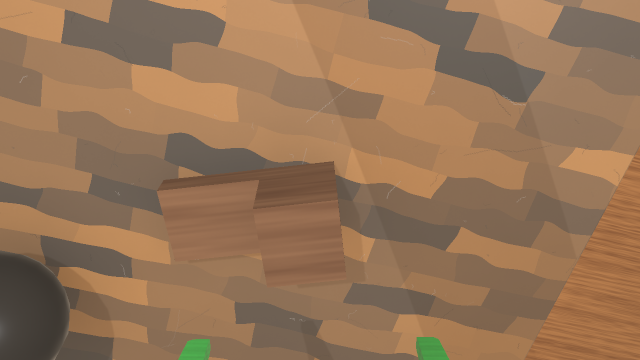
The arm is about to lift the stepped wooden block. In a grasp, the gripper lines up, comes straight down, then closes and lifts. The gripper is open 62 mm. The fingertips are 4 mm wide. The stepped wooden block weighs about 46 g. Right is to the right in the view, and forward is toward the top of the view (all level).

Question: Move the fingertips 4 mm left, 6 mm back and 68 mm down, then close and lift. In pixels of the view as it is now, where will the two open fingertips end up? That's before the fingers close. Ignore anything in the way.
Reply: (231, 243) and (377, 242)

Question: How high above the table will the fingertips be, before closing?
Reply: 36 mm

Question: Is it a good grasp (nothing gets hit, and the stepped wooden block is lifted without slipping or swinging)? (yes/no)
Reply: yes

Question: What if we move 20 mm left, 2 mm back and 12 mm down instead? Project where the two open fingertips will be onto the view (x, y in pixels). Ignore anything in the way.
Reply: (155, 324) and (347, 322)

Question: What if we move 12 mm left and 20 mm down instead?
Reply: (183, 303) and (368, 301)
